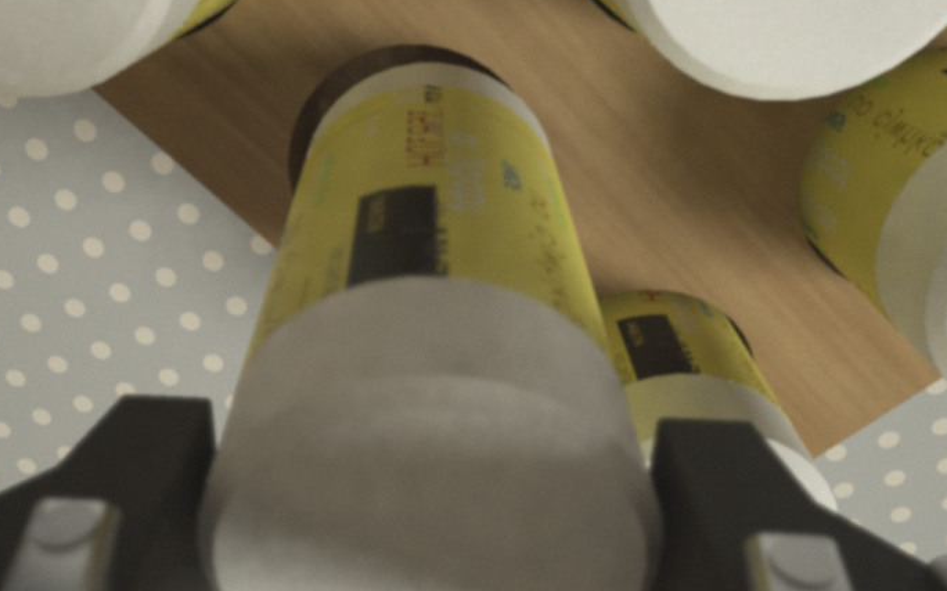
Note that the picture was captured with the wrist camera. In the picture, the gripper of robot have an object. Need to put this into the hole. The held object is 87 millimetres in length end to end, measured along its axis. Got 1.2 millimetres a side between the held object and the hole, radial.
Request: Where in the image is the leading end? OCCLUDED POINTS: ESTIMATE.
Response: (428, 180)
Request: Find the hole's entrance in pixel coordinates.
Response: (413, 172)
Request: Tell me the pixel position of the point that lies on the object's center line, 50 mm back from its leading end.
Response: (428, 342)
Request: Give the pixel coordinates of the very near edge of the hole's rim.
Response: (425, 44)
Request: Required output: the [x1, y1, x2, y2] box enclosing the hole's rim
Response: [288, 45, 539, 284]
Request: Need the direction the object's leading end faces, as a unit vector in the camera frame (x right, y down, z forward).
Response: [0.03, -0.53, 0.85]
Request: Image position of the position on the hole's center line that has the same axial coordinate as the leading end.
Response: (412, 179)
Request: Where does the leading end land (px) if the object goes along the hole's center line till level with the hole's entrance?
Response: (429, 173)
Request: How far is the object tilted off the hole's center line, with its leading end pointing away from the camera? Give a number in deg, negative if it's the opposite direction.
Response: -5.7
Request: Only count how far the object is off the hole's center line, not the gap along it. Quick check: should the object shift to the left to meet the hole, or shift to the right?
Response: It should shift to the left.
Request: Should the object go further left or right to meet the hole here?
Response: left
